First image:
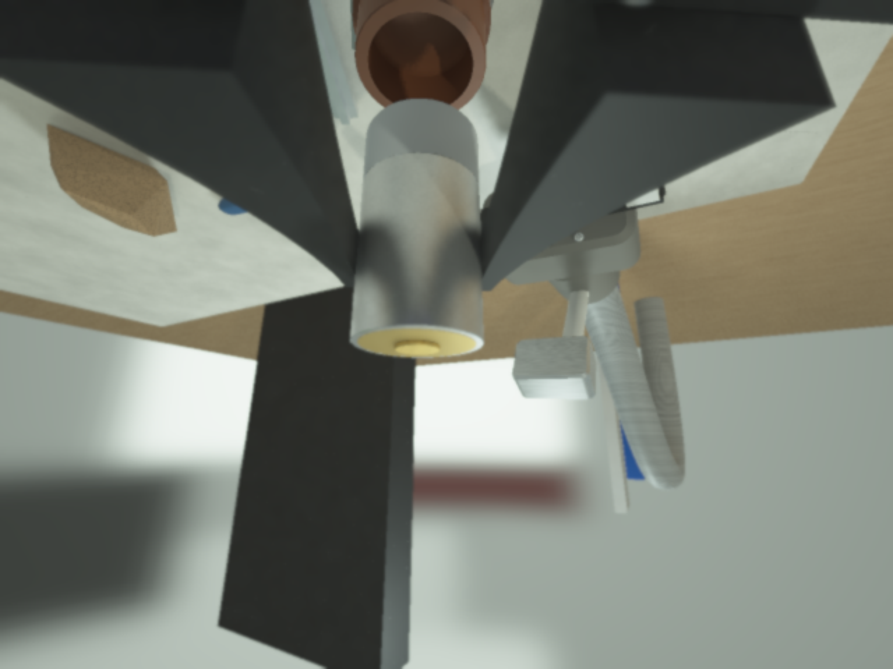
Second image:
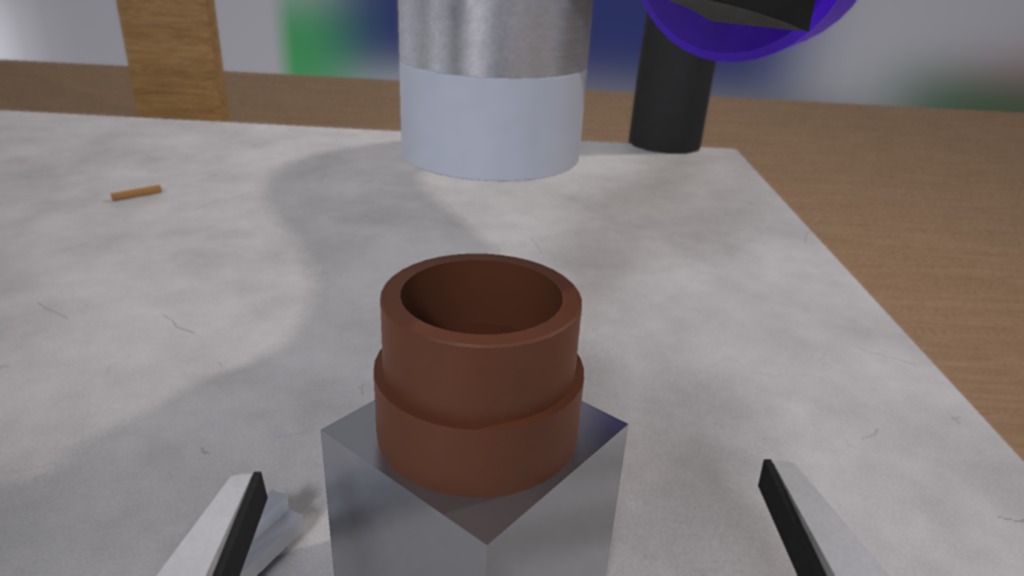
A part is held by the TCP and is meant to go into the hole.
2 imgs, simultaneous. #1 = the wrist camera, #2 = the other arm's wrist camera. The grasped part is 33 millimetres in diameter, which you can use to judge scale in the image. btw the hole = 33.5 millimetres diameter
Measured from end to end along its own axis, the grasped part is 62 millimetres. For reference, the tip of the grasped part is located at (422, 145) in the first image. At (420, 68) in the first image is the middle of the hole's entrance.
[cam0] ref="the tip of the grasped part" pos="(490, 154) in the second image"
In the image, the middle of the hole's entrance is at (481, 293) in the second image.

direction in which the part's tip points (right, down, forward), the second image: [-0.05, 0.89, 0.45]
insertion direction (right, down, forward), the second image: [-0.05, 0.89, 0.45]
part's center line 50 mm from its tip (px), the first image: (418, 303)
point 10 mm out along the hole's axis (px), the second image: (483, 249)
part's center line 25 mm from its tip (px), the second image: (495, 12)
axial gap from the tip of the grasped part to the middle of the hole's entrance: 29.6 mm
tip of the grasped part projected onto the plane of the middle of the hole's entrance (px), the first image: (424, 69)
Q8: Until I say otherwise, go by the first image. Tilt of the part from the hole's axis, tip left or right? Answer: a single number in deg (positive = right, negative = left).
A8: 0
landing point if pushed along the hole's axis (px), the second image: (485, 295)
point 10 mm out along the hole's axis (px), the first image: (420, 93)
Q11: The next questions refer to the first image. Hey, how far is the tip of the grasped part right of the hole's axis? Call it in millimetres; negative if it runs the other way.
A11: 1.1
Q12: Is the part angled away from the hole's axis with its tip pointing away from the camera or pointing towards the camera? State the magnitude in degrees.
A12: 0 deg
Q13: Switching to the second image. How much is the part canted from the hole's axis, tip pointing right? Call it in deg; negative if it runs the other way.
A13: 0
